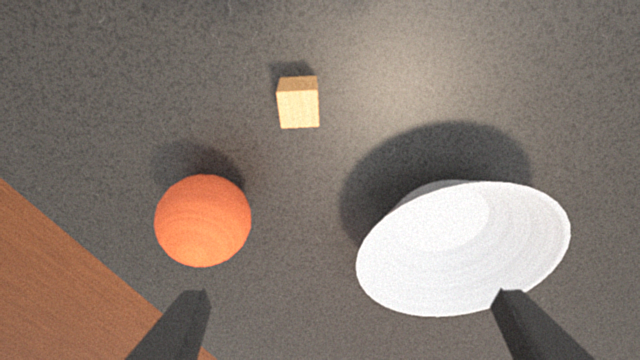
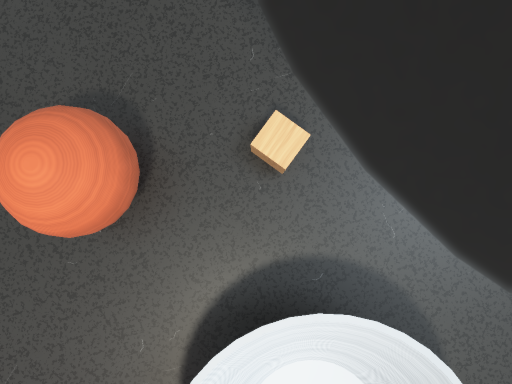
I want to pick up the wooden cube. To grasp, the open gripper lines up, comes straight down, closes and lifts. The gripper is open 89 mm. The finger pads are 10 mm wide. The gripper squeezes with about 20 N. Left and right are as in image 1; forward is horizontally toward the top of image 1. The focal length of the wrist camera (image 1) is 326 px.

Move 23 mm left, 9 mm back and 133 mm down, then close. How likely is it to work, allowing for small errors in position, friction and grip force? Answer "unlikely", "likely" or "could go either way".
could go either way

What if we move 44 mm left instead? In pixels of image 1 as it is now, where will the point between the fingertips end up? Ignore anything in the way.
(209, 298)

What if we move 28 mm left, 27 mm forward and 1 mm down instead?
(251, 236)
